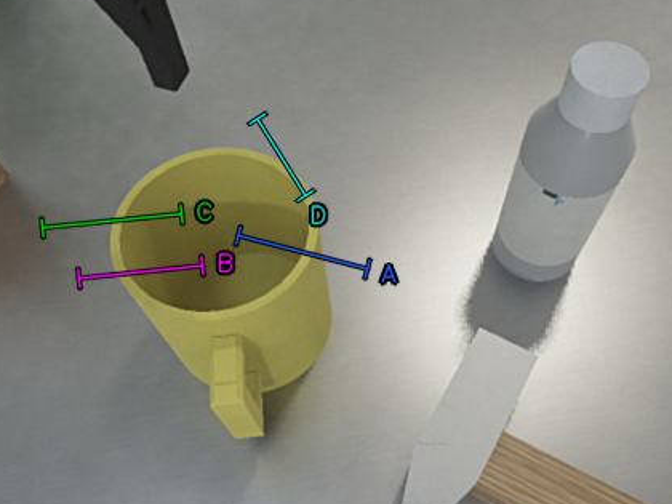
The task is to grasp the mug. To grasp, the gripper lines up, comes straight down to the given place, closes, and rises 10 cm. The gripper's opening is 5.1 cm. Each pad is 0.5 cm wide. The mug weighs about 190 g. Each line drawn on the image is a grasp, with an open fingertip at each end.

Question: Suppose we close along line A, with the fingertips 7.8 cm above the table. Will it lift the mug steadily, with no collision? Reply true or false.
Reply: false
